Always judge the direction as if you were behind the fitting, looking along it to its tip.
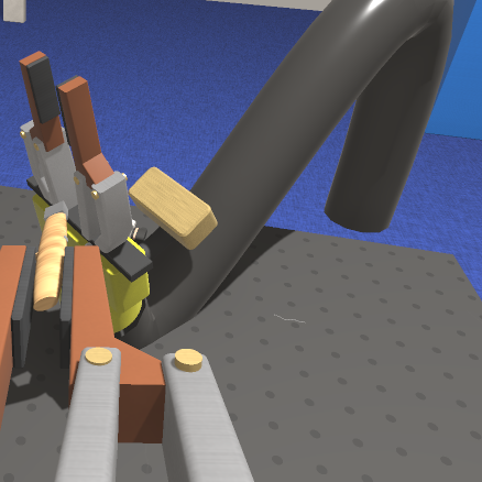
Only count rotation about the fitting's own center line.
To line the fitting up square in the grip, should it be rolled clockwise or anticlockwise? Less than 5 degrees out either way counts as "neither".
clockwise
